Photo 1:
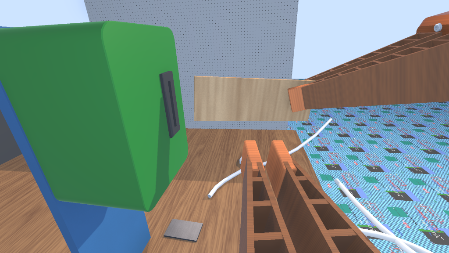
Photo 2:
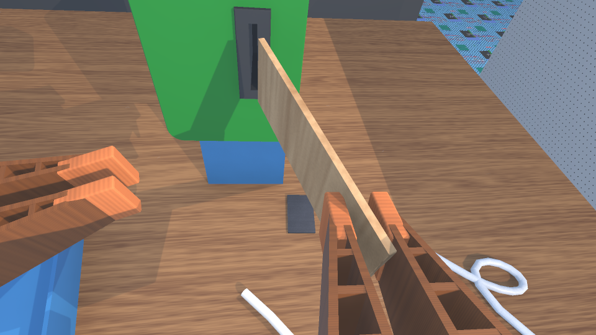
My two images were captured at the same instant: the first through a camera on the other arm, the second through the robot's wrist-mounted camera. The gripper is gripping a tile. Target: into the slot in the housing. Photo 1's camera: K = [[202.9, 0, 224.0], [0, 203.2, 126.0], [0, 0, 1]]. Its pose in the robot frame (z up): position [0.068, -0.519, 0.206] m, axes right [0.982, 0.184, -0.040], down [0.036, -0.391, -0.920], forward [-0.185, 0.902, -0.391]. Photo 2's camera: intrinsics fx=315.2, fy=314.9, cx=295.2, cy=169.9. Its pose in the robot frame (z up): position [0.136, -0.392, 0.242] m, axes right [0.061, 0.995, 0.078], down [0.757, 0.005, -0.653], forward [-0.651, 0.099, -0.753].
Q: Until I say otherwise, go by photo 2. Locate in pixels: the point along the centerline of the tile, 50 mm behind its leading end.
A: (313,166)
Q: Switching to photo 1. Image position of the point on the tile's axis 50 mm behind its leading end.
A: (264,100)
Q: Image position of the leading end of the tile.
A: (194,99)
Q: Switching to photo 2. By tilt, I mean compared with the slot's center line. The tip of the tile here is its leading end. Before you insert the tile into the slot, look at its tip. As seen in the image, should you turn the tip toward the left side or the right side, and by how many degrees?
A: The right side, 21.2 degrees
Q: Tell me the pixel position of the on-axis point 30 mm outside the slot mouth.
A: (251,101)
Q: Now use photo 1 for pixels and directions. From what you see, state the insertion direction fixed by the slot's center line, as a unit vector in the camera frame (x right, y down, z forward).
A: [-0.98, -0.04, 0.19]
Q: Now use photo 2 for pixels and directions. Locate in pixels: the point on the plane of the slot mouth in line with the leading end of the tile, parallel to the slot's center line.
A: (260,53)
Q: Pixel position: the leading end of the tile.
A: (260,72)
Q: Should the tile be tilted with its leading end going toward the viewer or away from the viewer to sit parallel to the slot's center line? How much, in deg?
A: away, 5.5 deg
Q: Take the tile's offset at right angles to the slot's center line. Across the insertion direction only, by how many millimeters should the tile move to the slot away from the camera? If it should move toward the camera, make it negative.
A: +3 mm
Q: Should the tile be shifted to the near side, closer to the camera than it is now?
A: No
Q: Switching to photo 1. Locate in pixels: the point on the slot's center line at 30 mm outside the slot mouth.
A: (215,105)
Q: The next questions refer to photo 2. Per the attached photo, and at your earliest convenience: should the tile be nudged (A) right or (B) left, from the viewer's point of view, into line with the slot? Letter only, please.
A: B
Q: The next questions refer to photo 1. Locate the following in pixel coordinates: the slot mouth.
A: (172,104)
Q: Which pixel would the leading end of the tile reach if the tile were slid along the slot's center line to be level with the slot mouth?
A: (173,99)
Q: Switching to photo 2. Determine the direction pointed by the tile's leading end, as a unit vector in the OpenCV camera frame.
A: [-0.40, -0.77, 0.49]
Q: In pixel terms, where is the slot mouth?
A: (253,59)
